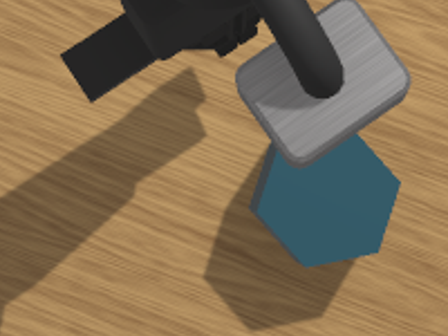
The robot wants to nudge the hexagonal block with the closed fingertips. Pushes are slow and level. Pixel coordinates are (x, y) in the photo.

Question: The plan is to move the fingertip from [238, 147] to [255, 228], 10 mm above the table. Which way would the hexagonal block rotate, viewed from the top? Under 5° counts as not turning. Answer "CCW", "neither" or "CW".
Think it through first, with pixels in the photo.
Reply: In the photo, it goes mostly down.
The center of mass is at [322, 195].
The push's line passes left of the center of mass.
Pushing down, left of the center of mass, turns it counterclockwise.
Answer: CCW
